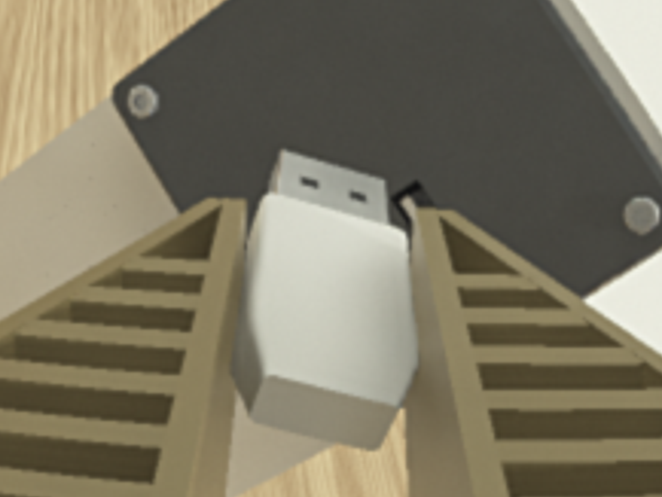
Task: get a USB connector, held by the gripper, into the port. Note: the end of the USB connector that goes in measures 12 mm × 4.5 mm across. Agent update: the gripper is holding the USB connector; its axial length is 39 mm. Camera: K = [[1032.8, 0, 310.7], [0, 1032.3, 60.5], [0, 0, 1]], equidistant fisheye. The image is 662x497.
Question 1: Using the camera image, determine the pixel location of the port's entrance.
[427, 225]
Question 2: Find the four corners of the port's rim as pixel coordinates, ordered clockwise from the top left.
[389, 197], [417, 178], [466, 252], [437, 271]
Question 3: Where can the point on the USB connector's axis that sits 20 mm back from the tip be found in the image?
[325, 283]
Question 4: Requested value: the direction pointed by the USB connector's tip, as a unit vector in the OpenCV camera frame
[0.02, -0.37, 0.93]
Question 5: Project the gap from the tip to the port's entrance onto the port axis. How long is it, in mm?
Hard to tell when looking along the axis: about 26 to 41 mm. A look from the side would help.
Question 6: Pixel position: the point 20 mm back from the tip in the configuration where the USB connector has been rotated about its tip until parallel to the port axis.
[263, 204]
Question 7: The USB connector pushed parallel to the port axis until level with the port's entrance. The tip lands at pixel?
[395, 157]
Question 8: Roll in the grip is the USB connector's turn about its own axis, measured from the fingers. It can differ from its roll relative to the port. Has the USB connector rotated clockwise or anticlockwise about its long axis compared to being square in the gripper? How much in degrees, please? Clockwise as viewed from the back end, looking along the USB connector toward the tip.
15.1 degrees clockwise
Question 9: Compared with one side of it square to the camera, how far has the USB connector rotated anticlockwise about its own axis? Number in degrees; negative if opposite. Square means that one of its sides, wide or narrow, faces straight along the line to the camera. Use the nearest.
-17.4
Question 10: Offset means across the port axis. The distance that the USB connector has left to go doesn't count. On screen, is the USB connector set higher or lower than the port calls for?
higher
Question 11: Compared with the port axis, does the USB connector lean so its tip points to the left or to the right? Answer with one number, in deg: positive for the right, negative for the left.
-15.2
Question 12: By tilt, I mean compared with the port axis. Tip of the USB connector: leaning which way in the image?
Left
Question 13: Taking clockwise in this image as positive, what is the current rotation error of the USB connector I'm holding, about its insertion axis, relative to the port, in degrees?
-34.3°
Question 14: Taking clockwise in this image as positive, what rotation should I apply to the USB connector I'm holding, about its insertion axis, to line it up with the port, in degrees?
+34.3°
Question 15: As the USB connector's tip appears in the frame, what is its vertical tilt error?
Tip tilted up
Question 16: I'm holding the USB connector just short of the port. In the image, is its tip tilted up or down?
Up
